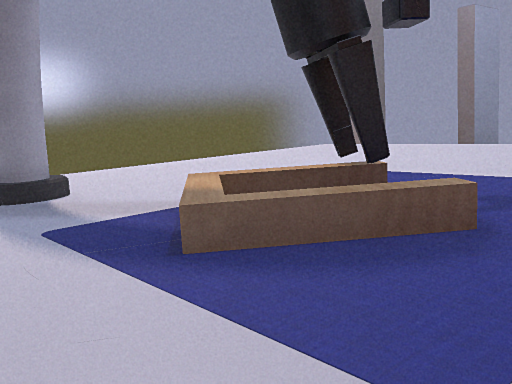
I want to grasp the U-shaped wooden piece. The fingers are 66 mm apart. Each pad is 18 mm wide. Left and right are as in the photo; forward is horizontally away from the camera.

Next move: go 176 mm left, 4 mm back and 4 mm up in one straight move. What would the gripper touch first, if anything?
Nothing
